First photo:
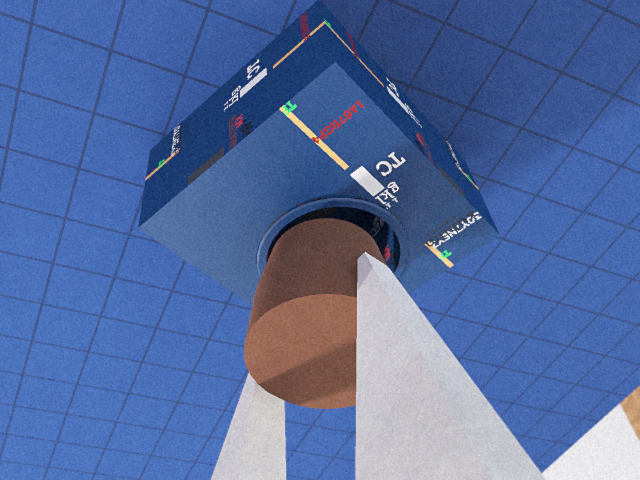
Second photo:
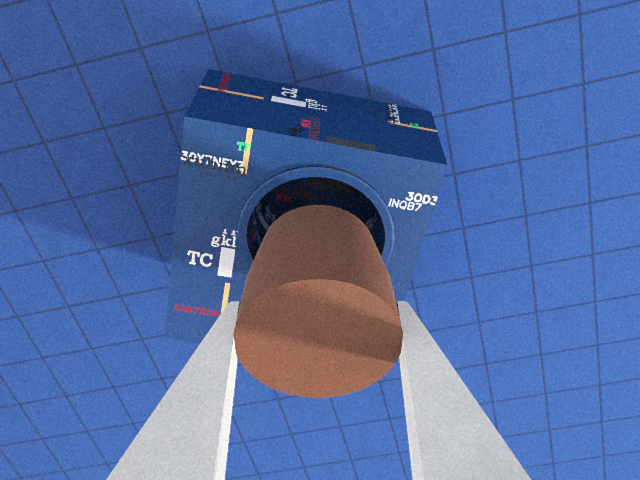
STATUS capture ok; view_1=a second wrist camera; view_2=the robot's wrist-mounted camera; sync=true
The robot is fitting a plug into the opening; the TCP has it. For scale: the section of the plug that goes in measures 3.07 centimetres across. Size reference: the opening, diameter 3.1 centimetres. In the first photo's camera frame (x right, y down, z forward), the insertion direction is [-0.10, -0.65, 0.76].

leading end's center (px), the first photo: [325, 262]
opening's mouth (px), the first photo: [333, 260]
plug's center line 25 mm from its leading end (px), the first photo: [326, 343]
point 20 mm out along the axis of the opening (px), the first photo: [345, 324]
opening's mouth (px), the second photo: [315, 238]
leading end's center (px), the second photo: [318, 250]
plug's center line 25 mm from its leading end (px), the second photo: [318, 330]
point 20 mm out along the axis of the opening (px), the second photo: [312, 291]
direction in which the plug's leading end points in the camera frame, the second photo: [0.00, -0.62, 0.79]
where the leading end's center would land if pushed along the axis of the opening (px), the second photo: [318, 246]
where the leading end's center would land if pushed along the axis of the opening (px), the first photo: [325, 258]

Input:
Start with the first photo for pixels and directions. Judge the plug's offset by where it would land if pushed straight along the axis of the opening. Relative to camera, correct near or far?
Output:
Far

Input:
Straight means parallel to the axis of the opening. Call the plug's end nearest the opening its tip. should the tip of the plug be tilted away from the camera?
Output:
no

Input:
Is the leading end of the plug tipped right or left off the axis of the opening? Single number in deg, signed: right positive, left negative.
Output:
5

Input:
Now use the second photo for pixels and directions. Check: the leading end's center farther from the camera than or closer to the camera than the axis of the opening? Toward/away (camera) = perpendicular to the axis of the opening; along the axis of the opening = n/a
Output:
farther

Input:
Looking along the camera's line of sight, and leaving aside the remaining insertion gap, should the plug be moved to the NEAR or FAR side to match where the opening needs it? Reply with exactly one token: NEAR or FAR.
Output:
NEAR
